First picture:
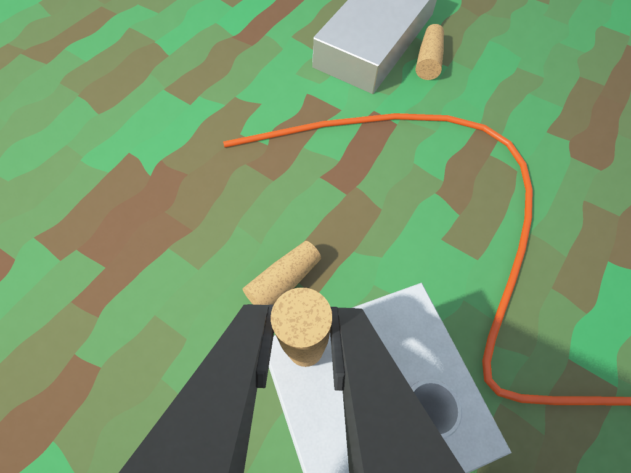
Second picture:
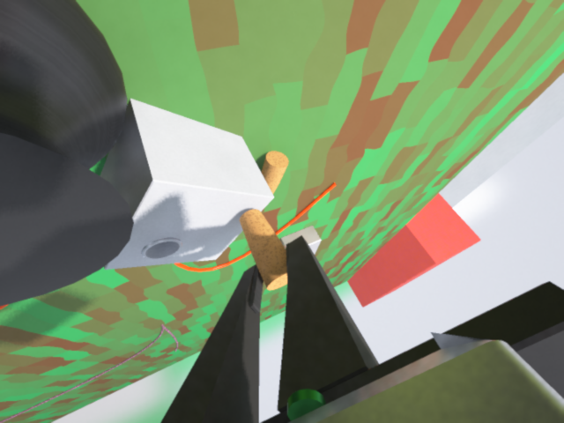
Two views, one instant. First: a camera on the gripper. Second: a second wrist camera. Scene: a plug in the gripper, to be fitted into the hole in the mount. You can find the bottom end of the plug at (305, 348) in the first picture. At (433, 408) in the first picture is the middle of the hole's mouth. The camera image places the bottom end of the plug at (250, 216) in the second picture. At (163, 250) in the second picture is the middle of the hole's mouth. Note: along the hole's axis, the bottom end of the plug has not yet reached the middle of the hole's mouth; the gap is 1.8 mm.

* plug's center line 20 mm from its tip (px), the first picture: (303, 331)
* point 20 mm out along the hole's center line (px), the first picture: (456, 397)
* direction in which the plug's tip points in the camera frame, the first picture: [0.01, 0.45, 0.89]
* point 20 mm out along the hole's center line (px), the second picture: (174, 292)
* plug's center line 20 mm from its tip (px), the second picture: (268, 252)
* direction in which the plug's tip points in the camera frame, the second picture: [-0.45, -0.76, 0.47]
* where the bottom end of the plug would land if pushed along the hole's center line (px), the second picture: (248, 213)
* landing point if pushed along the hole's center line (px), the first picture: (305, 350)

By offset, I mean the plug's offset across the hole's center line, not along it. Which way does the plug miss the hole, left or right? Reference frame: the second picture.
right

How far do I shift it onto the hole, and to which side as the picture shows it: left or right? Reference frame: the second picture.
40.3 mm to the left

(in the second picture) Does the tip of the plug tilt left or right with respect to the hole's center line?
left

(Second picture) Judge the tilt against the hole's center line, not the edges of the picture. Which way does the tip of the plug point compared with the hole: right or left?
Left

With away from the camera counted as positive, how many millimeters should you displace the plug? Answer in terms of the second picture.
5.6 mm

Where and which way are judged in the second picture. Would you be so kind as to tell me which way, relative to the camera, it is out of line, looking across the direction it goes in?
Toward the camera

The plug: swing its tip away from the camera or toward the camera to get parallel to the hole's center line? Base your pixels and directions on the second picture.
toward

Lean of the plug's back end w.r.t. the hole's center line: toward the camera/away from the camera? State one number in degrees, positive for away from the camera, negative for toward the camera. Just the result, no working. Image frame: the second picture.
-2.7

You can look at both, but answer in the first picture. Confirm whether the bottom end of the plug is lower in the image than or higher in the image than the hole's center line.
higher

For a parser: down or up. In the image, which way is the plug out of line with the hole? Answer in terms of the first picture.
up
